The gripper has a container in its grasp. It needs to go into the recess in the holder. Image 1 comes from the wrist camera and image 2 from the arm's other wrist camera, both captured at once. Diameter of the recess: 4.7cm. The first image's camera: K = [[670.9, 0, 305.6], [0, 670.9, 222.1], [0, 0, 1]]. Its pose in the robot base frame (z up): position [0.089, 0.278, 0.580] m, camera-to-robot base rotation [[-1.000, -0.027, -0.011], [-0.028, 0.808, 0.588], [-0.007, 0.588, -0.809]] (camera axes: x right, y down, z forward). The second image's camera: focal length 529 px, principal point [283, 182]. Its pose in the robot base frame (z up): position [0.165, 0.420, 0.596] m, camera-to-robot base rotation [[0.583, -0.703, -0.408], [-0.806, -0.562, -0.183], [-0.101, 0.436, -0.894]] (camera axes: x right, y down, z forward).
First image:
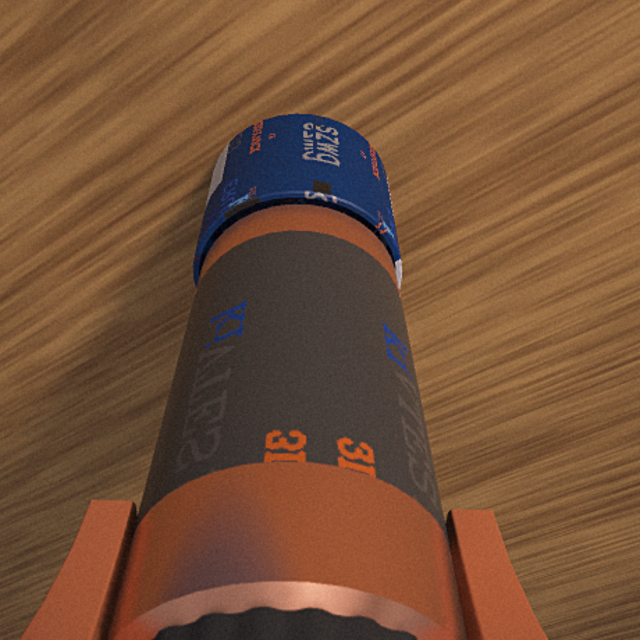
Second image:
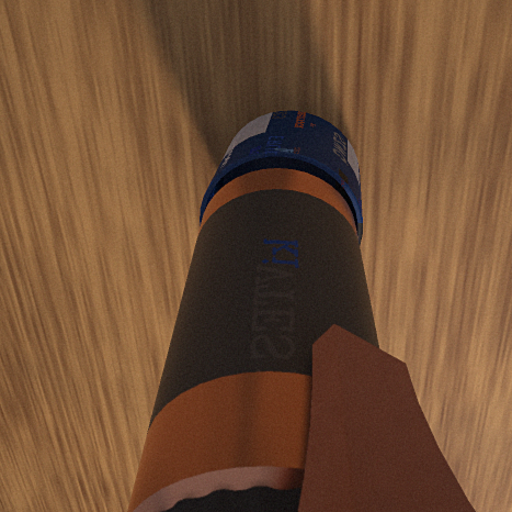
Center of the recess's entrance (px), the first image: [297, 278]
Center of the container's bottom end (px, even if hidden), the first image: [298, 286]
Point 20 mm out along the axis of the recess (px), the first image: [295, 339]
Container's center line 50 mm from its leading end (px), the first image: [293, 454]
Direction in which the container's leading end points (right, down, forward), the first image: [0.01, -0.49, 0.87]
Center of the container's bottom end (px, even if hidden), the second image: [278, 232]
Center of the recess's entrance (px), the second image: [280, 227]
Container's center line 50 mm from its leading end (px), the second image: [274, 365]
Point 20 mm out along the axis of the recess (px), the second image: [272, 265]
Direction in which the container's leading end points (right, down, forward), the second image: [0.01, -0.49, 0.87]
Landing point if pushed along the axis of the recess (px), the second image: [279, 228]
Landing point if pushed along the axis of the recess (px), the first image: [298, 279]
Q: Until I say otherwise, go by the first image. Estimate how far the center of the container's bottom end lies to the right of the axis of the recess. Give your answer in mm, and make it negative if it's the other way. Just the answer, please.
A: 0
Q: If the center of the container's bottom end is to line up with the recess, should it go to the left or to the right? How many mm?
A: 0 mm
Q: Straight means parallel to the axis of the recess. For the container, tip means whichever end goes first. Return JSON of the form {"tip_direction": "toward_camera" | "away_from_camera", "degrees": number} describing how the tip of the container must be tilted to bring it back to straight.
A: {"tip_direction": "toward_camera", "degrees": 6}
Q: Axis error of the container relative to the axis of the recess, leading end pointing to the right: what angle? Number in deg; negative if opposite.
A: 0
